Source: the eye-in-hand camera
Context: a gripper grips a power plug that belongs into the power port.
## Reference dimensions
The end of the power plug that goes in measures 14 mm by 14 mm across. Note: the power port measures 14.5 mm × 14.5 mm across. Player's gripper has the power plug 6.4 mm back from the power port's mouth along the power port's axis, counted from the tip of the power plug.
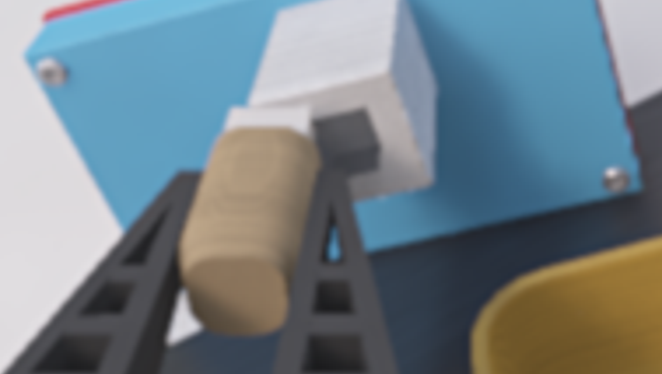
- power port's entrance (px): [342, 146]
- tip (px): [275, 139]
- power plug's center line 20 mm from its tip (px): [257, 208]
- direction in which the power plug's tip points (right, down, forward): [0.00, -0.49, 0.87]
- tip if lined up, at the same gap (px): [339, 166]
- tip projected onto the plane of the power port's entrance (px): [280, 120]
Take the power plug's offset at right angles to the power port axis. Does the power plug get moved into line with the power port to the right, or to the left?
right
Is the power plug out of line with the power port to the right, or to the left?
left
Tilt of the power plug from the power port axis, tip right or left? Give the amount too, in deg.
1° left
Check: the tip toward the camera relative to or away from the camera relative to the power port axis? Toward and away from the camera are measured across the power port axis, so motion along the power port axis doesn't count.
toward
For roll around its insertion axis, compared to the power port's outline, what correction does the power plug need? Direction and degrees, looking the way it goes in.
Counterclockwise 16°
